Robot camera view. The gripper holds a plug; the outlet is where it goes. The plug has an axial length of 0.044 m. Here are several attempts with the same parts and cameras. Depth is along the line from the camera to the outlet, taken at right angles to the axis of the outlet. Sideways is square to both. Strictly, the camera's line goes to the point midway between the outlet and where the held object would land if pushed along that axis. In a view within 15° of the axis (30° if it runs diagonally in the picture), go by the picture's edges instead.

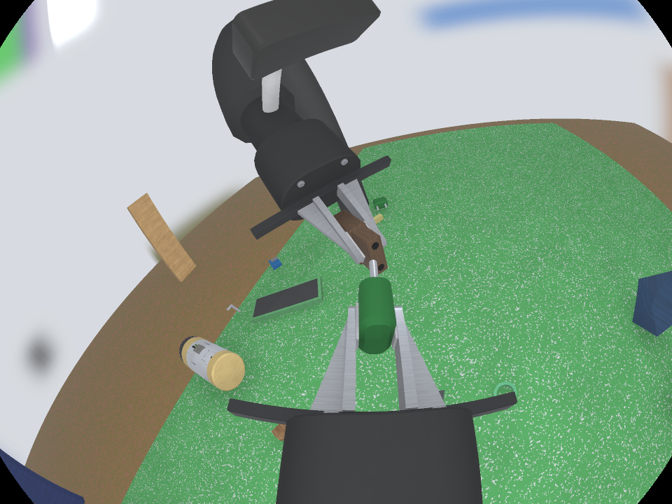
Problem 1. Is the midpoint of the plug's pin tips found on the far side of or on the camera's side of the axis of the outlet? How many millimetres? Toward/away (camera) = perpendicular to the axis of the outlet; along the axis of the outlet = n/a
Camera's side, 7.9 mm

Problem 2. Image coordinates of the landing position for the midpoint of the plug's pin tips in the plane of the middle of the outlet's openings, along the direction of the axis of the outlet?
[361, 264]

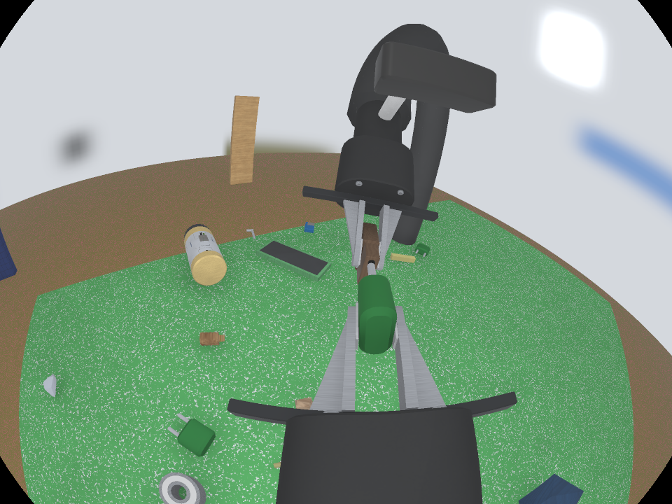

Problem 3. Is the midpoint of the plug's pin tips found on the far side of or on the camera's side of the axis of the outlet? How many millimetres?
Camera's side, 22.8 mm

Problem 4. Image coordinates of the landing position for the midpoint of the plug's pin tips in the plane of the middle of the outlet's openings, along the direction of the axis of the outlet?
[367, 247]

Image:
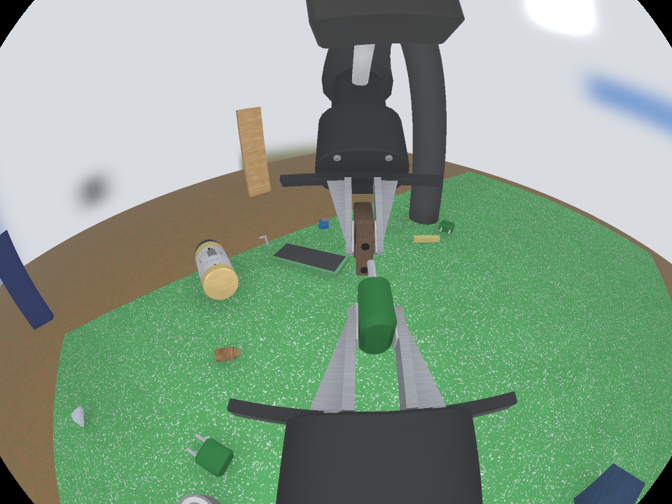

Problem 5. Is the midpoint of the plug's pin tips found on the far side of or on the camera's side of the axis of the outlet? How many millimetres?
Far side, 1.2 mm

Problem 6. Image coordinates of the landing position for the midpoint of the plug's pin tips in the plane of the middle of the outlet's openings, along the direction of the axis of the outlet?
[368, 260]

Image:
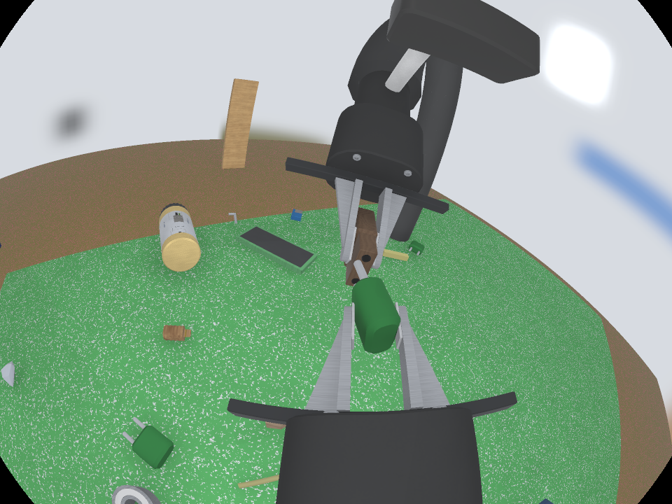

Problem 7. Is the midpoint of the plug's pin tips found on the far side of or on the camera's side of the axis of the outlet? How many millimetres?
Far side, 0.6 mm

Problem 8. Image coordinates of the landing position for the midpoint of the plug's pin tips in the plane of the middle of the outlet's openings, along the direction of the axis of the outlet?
[356, 271]

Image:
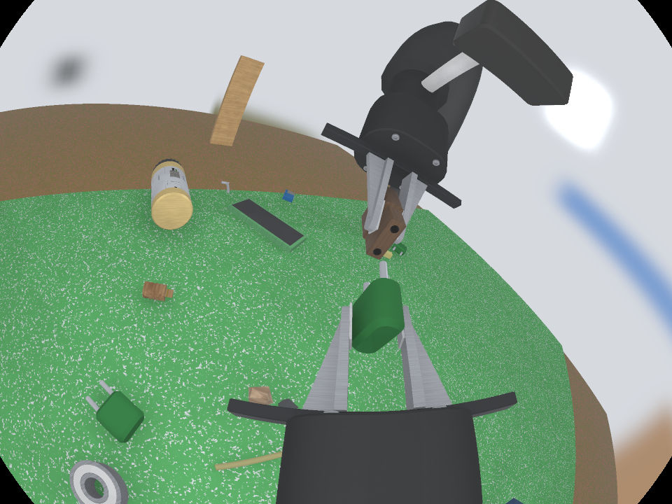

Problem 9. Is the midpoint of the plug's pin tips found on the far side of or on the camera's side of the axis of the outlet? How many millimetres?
Far side, 11.3 mm

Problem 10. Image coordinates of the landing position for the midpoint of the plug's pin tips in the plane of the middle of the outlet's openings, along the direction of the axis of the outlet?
[373, 257]

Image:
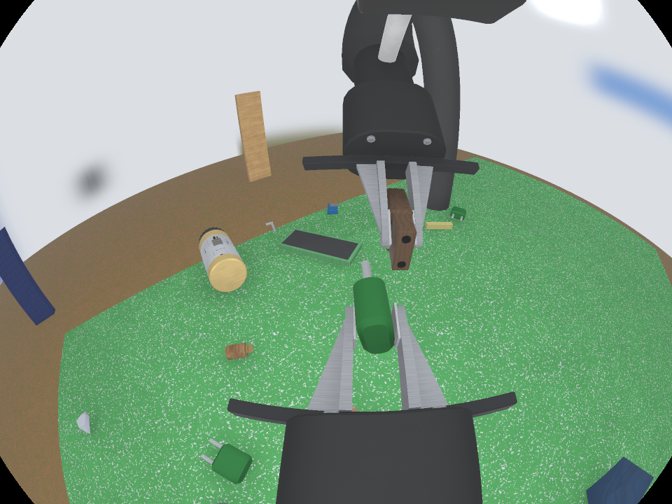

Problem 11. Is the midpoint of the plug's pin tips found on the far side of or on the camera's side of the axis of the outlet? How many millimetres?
Far side, 10.1 mm

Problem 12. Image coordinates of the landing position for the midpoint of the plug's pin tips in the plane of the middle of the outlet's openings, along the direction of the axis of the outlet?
[367, 270]

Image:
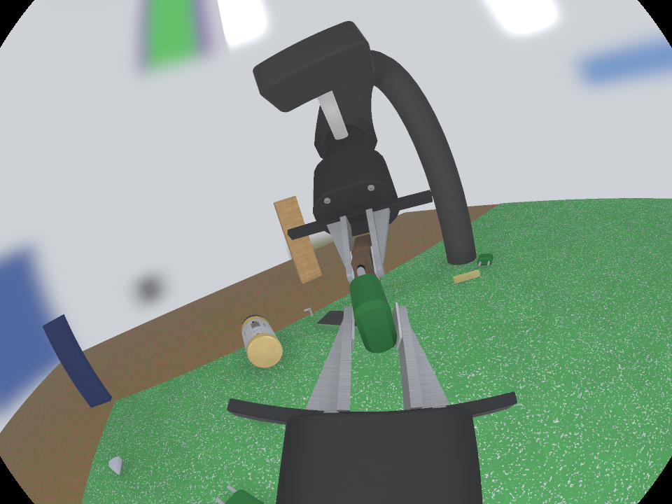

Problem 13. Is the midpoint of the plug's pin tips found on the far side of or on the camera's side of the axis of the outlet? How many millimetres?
Camera's side, 2.7 mm

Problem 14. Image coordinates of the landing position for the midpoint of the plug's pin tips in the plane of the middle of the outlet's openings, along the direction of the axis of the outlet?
[365, 278]

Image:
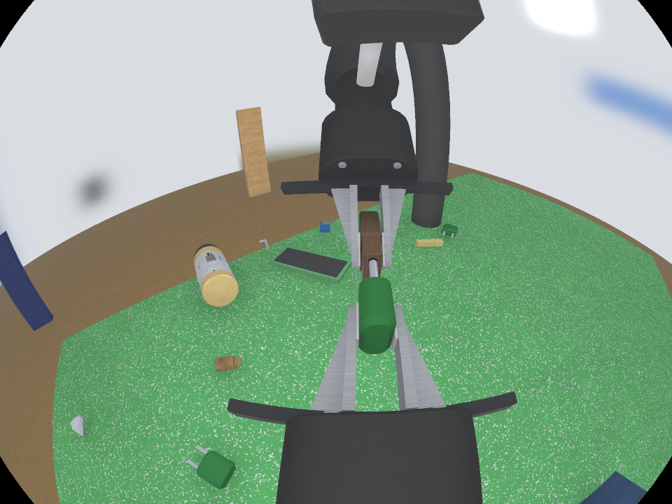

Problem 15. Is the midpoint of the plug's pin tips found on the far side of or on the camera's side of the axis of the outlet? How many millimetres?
0.0 mm

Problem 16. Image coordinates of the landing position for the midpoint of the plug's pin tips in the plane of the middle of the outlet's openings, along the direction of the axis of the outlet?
[371, 273]
